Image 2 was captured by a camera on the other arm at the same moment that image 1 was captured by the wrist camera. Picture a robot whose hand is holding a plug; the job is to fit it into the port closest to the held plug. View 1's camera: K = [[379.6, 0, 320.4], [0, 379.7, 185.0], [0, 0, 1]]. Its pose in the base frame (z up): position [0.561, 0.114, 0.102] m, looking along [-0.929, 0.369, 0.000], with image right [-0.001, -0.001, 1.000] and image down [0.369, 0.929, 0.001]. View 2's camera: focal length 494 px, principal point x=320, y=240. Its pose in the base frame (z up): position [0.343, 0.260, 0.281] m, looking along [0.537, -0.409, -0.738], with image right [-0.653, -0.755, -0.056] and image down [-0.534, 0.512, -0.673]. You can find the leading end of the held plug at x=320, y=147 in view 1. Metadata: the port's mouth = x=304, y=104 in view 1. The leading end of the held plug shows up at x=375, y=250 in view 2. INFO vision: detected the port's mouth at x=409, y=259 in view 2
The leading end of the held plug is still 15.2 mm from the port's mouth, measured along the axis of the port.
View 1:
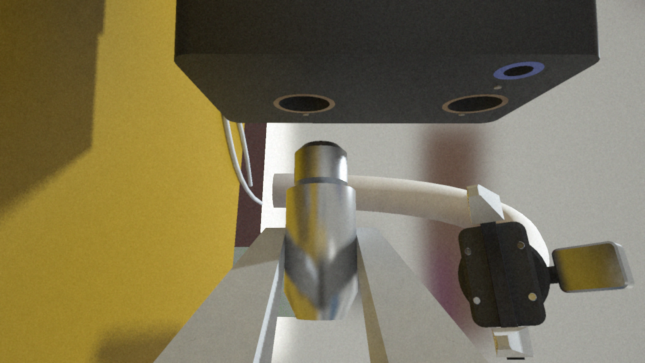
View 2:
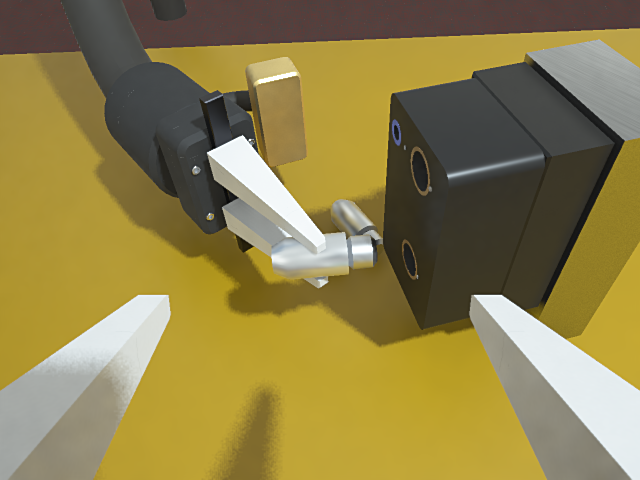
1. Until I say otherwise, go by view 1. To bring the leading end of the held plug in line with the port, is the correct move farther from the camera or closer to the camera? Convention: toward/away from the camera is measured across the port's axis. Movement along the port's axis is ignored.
farther

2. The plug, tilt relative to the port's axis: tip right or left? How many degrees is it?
0 degrees

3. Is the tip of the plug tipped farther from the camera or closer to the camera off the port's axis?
farther

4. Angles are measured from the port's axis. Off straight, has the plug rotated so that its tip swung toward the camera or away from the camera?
Away from the camera
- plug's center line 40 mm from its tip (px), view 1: x=320, y=283
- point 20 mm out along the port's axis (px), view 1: x=304, y=165
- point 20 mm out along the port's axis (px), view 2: x=369, y=268
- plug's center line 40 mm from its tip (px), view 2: x=292, y=258
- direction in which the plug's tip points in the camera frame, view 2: [1.00, -0.09, 0.01]
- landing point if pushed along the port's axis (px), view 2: x=406, y=243
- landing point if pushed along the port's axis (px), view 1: x=320, y=98

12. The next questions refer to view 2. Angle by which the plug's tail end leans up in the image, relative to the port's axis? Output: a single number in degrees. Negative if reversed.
8
